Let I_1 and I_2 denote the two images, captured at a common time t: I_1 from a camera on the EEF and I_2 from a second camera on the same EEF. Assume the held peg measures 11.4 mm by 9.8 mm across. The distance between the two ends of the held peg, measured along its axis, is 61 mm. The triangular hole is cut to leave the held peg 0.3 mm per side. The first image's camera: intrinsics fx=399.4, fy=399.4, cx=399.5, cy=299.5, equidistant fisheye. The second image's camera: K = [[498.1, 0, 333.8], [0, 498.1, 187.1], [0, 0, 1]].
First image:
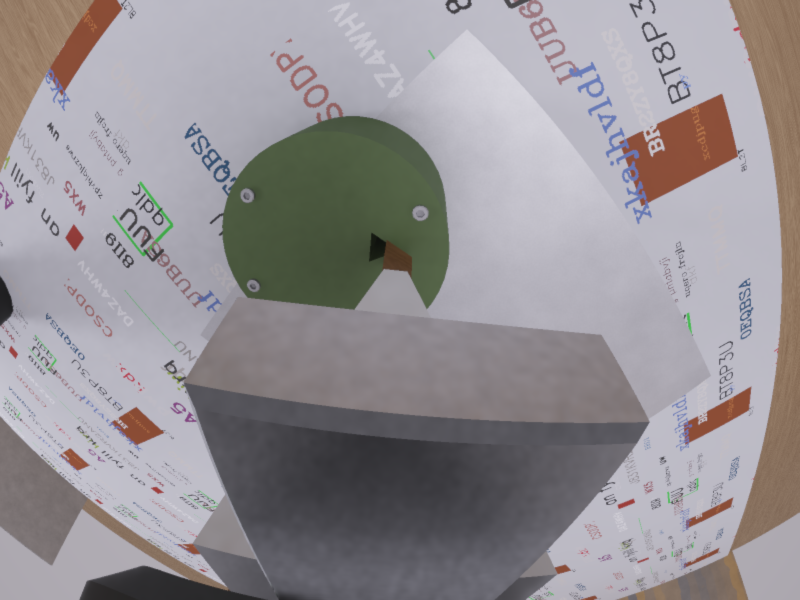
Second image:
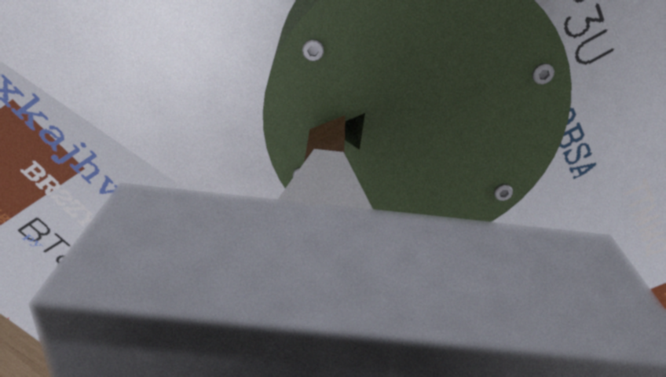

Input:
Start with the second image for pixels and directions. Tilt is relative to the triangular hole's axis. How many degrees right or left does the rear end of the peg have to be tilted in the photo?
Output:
3° right.
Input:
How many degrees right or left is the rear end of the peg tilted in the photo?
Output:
3° left.
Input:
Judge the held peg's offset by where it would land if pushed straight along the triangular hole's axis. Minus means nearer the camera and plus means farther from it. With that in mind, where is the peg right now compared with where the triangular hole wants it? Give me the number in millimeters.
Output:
-1.5 mm
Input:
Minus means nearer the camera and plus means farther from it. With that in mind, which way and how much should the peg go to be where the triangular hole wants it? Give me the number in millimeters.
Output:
+1.5 mm
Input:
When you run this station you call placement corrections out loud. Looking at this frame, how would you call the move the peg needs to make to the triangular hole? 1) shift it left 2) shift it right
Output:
2
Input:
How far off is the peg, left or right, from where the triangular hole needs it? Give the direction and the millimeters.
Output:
5.6 mm left
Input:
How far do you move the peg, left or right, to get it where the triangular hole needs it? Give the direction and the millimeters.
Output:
5.6 mm right
